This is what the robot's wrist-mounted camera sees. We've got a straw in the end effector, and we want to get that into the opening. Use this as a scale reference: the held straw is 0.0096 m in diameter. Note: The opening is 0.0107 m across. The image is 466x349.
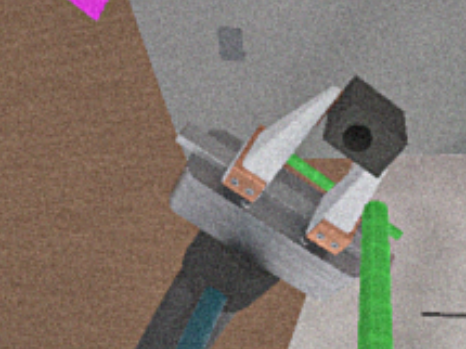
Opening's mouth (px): [357, 138]
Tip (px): [375, 211]
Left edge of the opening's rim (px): [342, 137]
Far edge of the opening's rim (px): [357, 152]
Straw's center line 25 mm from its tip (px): [375, 246]
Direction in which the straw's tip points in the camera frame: [0.01, -0.42, 0.91]
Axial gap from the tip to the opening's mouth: 0.1 cm
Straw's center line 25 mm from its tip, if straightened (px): [375, 246]
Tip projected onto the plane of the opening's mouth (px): [375, 209]
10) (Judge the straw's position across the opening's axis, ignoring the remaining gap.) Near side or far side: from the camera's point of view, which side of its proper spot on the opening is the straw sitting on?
Far side
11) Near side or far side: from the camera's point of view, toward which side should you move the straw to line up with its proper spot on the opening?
Near side
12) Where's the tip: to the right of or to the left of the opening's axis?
Right
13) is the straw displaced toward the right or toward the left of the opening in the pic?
toward the right
